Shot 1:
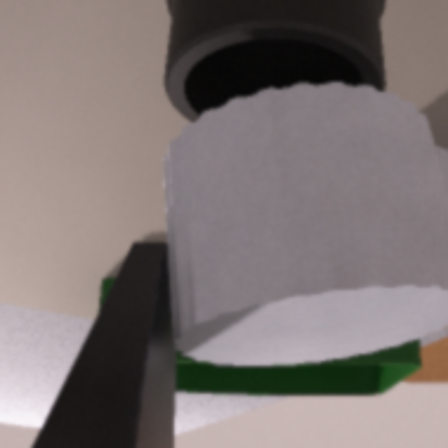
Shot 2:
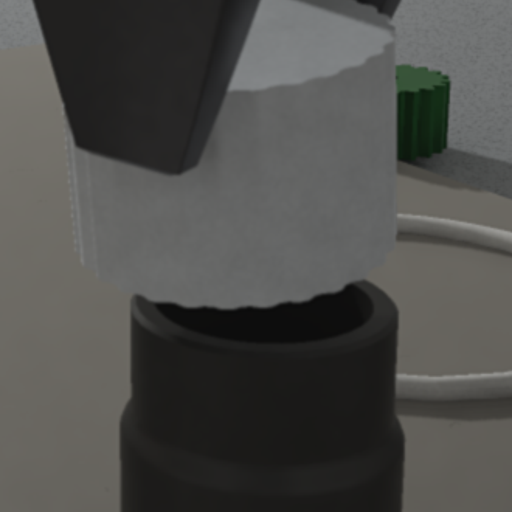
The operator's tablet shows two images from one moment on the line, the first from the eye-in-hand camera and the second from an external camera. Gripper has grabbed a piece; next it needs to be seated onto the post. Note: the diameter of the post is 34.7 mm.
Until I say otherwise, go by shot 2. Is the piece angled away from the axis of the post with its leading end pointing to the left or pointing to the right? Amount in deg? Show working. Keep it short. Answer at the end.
Leading end at (232,234)
10 mm back along its center line: (228,163)
If it were straight, that would be at (233,160)
The difference has a component of 4.4 px to the left
At about 8.0 px/mm, that's 4.4 / 8.0 = 0.6 mm
Its rear end leans asin(0.6 / 10) = 3° that way, so its leading end points to the right
Answer: Right, 3 degrees
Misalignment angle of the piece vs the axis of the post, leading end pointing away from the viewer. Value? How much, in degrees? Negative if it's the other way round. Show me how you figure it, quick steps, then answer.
Leading end at (232,234)
10 mm back along its center line: (228,163)
If it were straight, that would be at (233,160)
The difference has a component of 2.4 px toward the viewer
At about 2.24 px/mm, that's 2.4 / 2.24 = 1.1 mm
Its rear end leans asin(1.1 / 10) = 6° that way, so its leading end points away from the viewer
Answer: 6
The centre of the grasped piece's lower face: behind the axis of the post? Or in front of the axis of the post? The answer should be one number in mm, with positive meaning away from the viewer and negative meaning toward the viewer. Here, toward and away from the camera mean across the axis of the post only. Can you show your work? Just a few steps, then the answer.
Shot 2: leading end at (232,234), post at (262,300)
Shot 1: leading end at (298,158), post at (274,93)
Let g be the gap along the axis, d the offset away from shot 2's camera, and s the offset to the right in shot 2
s ≈ -4.0 mm
In shot 2 it looks 8.4 mm out along the axis: 0.93 g + 0.37 d = 8.4
In shot 1 it looks 3.6 mm across the axis (right is positive): -0.89 d - 0.46 s = 3.6
Solving: g = 9.8 mm, d = -2.0 mm
Answer: -2.0
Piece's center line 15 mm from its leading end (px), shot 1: (311,251)
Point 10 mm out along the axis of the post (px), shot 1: (274,150)
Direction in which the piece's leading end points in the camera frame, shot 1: [-0.12, -0.85, 0.51]
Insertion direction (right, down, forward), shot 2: [0.05, 0.96, 0.27]
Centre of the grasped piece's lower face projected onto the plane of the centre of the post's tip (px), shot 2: (231,305)
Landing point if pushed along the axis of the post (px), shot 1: (297,102)
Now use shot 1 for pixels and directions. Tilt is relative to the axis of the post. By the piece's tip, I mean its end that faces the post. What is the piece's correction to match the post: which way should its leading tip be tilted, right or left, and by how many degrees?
Right, 7 degrees
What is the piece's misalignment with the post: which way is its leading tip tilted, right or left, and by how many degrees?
Left, 7 degrees
